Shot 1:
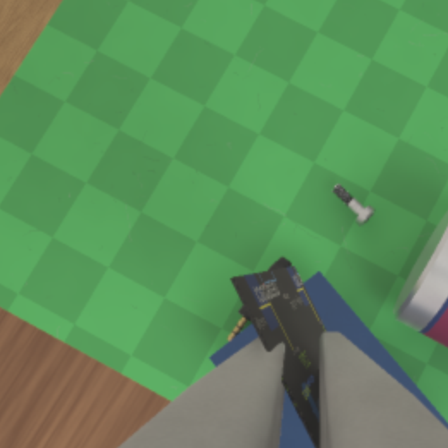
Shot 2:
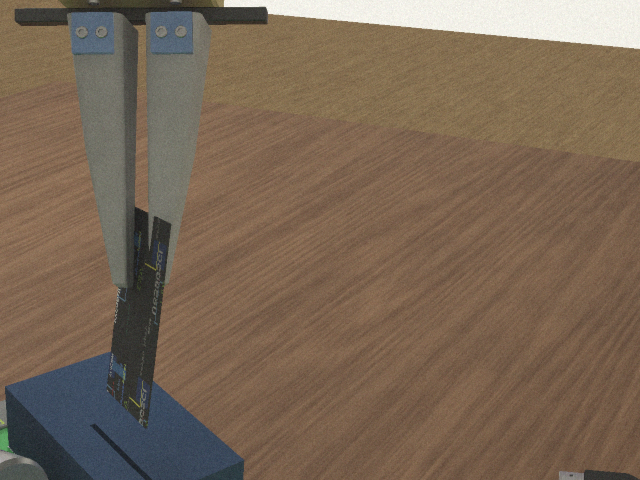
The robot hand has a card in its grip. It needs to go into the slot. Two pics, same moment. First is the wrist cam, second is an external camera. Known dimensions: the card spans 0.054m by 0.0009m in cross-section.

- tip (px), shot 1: (325, 329)
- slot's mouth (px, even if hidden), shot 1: (332, 355)
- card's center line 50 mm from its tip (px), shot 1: (307, 354)
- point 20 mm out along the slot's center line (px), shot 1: (331, 348)
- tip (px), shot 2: (125, 408)
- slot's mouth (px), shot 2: (123, 454)
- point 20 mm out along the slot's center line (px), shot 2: (123, 418)
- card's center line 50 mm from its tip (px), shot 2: (138, 296)
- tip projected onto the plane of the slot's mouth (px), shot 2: (126, 463)
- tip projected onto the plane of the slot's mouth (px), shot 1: (327, 342)

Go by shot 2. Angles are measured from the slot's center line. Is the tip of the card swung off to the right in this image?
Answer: No.

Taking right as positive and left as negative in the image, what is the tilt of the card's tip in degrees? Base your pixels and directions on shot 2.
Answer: -7°

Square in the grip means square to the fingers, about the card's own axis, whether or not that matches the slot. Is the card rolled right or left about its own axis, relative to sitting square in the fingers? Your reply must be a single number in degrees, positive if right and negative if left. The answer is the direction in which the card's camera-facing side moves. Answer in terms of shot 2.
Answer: 29

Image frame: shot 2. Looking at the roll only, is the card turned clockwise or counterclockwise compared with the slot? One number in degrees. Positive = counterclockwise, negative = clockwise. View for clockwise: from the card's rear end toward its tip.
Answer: -14

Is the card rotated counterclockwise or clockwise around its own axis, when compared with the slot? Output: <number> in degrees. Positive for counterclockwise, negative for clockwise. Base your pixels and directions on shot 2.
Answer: -14

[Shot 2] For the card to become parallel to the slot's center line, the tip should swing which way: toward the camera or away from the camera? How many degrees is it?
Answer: away, 18 deg

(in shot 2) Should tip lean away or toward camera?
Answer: away

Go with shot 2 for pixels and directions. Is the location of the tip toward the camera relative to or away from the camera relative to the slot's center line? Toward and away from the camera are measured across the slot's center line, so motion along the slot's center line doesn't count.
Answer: toward

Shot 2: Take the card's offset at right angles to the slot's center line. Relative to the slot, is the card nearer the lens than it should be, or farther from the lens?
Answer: Nearer

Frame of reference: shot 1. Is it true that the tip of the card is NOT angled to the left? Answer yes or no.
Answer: yes

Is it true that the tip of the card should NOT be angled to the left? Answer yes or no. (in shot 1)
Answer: no
